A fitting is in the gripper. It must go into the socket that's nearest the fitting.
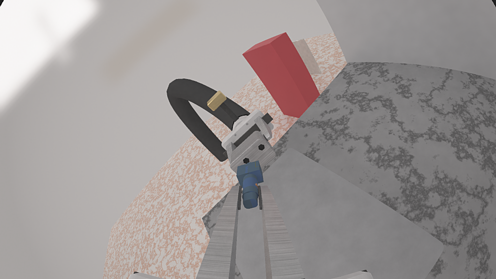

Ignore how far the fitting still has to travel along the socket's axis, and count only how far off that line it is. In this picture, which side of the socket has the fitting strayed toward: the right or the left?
It has strayed toward the right.
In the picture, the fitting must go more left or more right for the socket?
More left
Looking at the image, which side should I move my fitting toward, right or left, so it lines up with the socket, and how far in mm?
Left, 3.9 mm
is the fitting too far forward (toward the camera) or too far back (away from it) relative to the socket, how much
too far forward, 2.4 mm
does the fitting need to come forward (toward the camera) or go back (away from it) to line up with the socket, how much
back, 2.4 mm
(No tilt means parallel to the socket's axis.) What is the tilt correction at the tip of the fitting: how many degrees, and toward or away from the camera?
3° away from the camera
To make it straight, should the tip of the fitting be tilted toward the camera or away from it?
The tip should be tilted 3° away from the camera.
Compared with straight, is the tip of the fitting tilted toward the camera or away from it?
The tip is tilted 3° toward the camera.
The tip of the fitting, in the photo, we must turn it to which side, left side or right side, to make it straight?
left
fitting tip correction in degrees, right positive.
-4
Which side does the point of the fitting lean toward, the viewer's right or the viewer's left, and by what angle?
The viewer's right, 4°
